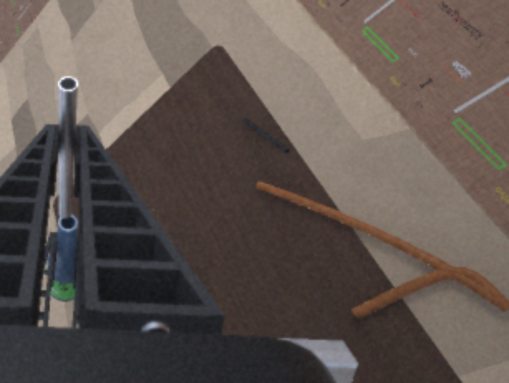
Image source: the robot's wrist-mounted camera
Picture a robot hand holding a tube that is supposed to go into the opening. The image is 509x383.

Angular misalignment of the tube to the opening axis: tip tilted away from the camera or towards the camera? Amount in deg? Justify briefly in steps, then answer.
If it were straight, the tube would be seen about 31° from end-on
It's seen about 29° from end-on
Its back end leans 31 - 29 = 2° towards the camera, so its tip points away from the camera
Final answer: 2 degrees away
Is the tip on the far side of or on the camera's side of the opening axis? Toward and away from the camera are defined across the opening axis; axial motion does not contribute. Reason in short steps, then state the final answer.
Tip at (65, 212), opening at (67, 222)
Gap along the axis ≈ 62.9 mm
Pushed straight in, it lands at (63, 265)
Its miss has a component of 43.6 px towards the camera
Scale that way ≈ 1.47 px/mm
Offset = 43.6 / 1.47 = 29.7 mm
Final answer: camera's side
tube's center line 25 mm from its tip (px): (65, 186)
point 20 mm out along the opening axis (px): (68, 206)
